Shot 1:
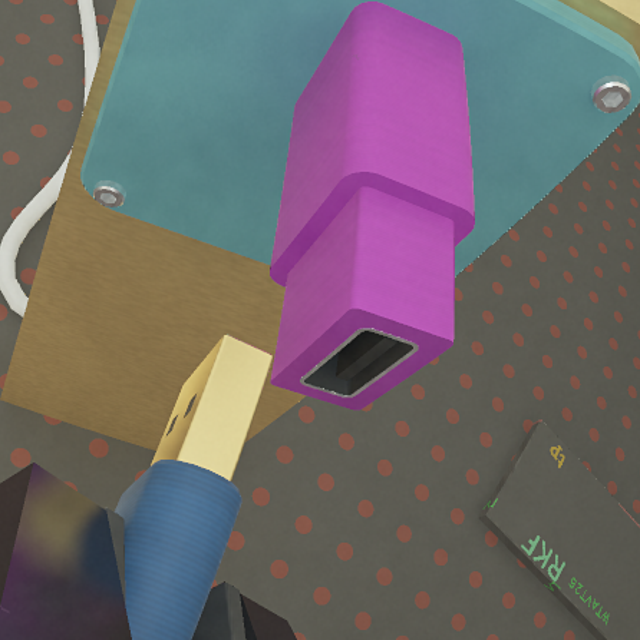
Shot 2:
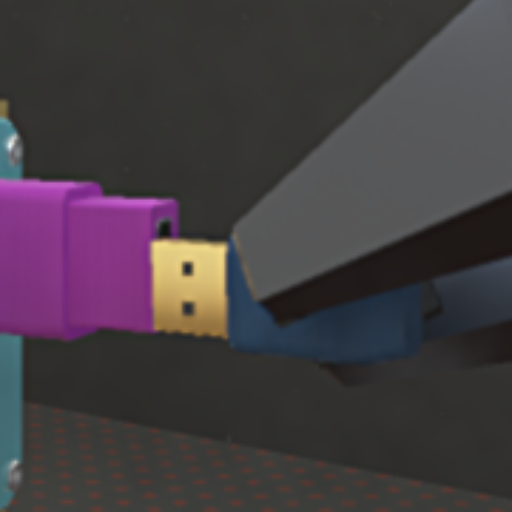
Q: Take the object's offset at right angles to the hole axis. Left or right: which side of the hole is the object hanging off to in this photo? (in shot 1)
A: left

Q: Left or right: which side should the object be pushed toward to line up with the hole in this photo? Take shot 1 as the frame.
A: right

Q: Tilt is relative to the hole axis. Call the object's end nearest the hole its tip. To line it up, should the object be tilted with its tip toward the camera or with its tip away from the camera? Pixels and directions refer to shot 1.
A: Tilt it 3° with its tip toward the camera.

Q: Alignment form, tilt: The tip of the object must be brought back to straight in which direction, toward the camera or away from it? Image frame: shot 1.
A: The tip must be brought back 3° toward the camera.

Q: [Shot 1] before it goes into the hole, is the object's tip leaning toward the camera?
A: no

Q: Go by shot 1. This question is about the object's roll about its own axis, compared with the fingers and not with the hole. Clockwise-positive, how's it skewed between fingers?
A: -30°

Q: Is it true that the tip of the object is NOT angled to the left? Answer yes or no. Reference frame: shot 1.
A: yes

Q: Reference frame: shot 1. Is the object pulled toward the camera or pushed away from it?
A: pulled

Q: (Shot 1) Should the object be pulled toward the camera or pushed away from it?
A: pushed

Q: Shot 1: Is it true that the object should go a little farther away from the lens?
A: Yes
